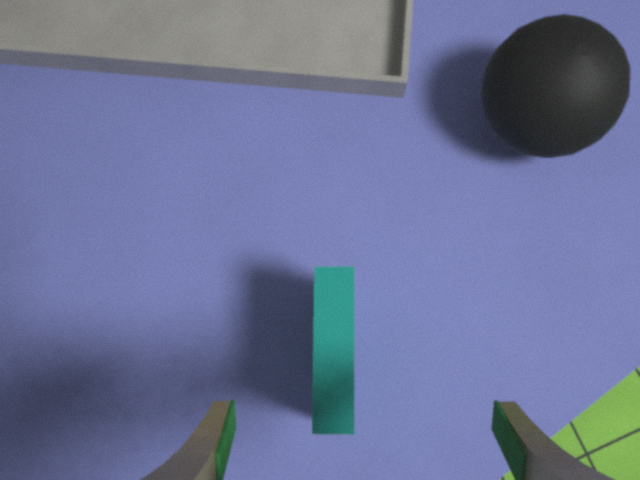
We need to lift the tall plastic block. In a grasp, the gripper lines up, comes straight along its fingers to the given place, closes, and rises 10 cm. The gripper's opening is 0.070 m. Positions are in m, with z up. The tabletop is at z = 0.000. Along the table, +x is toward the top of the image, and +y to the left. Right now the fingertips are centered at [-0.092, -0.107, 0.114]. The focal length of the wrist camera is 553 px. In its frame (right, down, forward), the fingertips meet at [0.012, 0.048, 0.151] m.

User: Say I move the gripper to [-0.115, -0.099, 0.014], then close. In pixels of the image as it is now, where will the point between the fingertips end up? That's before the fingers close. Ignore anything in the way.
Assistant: [332, 454]

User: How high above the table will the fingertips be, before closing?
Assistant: 0.014 m

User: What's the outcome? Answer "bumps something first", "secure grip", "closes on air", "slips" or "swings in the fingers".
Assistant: closes on air

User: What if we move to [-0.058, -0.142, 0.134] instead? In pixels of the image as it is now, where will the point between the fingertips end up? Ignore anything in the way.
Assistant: [507, 277]
